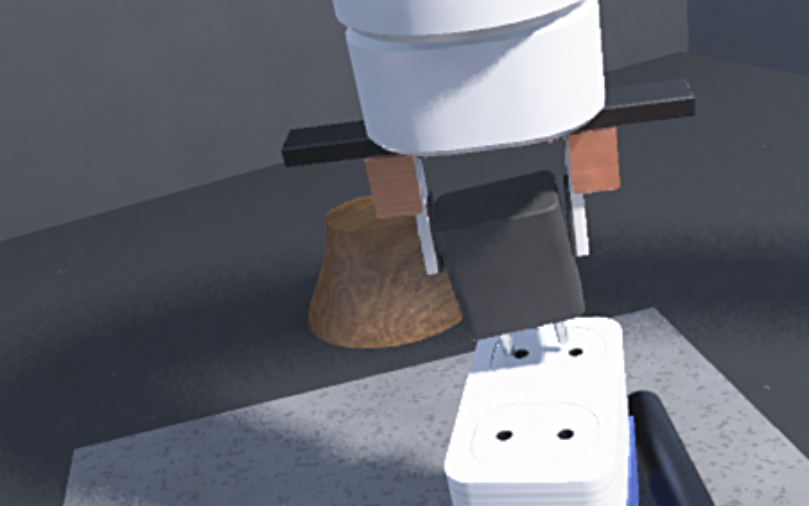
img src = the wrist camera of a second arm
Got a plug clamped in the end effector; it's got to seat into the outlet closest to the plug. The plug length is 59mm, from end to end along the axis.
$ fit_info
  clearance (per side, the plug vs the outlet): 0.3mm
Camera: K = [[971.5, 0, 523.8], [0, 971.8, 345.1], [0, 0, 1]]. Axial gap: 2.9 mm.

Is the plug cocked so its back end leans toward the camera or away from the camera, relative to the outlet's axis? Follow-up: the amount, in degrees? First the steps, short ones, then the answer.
If it were straight, the plug would be seen about 56° from end-on
It's seen about 53° from end-on
Its back end leans 56 - 53 = 3° toward the camera, so its tip points away from the camera
So: toward, 3 degrees
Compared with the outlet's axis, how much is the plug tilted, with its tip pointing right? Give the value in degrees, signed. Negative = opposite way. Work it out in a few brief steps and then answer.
Tip at (537, 347)
50 mm back along its center line: (500, 224)
If it were straight, that would be at (519, 216)
The difference has a component of 19.1 px left
At about 3.21 px/mm, that's 19.1 / 3.21 = 6.0 mm
Its back end leans asin(6.0 / 50) = 7° that way, so its tip points right
So: 7
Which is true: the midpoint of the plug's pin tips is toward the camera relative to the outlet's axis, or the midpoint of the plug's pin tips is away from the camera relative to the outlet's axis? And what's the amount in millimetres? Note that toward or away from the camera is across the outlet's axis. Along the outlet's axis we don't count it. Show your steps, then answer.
Tip at (537, 347), outlet at (548, 352)
Gap along the axis ≈ 2.9 mm
Pushed straight in, it lands at (537, 354)
Its miss has a component of 0.0 px toward the camera
Scale that way ≈ 1.67 px/mm
Offset = 0.0 / 1.67 = 0.0 mm
So: 0.0 mm
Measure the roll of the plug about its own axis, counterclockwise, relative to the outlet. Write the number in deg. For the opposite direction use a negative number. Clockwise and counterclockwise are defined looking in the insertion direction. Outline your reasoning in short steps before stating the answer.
Across its tip, its midline runs from (504, 354) to (570, 340)
Matched to the outlet, that would run from (504, 351) to (570, 343)
So it's rolled about 9° counterclockwise
So: 9
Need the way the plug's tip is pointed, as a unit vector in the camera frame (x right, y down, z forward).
[0.23, 0.77, 0.60]
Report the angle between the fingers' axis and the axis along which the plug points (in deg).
8 degrees
